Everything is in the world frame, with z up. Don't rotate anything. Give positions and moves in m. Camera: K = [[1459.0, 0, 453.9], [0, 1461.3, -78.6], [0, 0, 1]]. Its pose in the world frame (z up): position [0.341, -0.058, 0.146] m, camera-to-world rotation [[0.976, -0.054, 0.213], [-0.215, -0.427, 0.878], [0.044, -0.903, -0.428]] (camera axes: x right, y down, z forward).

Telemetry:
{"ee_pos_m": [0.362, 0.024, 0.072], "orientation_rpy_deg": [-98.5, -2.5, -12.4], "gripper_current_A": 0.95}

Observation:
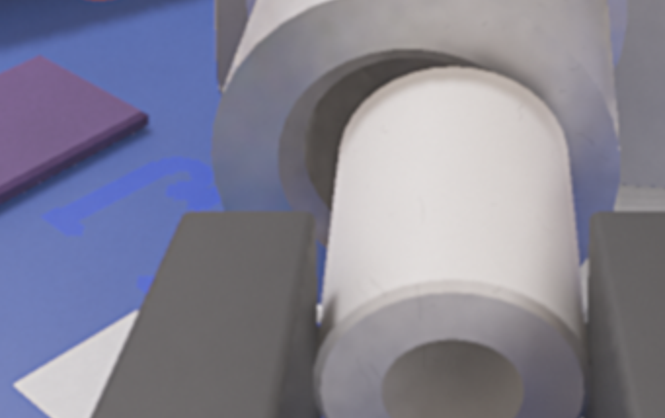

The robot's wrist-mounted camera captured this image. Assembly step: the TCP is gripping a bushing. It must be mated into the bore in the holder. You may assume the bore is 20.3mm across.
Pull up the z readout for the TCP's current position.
0.072
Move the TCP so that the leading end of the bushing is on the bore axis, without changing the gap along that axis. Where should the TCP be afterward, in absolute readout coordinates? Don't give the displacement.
[0.359, 0.025, 0.071]
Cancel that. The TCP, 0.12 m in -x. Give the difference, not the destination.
[-0.120, 0.000, 0.000]
